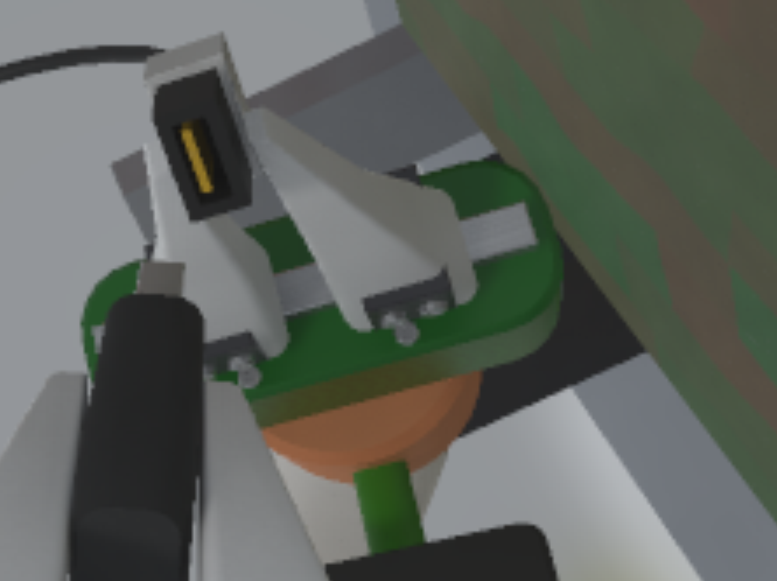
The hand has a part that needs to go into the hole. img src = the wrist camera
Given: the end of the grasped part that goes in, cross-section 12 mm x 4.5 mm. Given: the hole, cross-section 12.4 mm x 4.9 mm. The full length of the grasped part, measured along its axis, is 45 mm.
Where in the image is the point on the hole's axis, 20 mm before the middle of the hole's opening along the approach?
(200, 222)

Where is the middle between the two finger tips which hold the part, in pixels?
(143, 400)

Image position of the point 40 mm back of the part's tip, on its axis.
(130, 544)

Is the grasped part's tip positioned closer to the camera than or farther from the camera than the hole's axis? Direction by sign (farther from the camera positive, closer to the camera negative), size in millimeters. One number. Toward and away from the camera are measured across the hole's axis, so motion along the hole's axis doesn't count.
-4.2

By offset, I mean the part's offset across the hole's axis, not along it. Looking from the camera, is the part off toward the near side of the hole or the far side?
Near side

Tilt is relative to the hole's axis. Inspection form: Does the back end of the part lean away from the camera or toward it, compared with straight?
The back end leans 2° toward the camera.

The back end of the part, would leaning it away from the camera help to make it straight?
Yes

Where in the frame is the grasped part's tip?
(159, 313)

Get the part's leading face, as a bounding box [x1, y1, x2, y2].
[134, 258, 185, 366]

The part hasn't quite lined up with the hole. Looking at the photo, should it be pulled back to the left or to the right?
It should be pulled back to the right.

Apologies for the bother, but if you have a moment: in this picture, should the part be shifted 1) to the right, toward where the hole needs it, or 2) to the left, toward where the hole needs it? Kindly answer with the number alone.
1

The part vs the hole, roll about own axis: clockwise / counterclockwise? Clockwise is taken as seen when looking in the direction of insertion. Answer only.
clockwise

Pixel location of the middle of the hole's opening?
(202, 161)

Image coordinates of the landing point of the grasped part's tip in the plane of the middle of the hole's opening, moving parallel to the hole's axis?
(177, 131)

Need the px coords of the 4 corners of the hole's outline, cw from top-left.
(171, 127), (205, 116), (233, 196), (200, 206)

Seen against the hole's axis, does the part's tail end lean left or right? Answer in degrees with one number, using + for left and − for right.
1

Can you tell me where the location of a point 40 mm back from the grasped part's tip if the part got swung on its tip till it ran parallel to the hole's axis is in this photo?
(135, 560)

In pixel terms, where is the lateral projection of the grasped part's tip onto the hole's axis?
(193, 351)

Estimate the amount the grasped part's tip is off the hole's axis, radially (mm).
5.6 mm
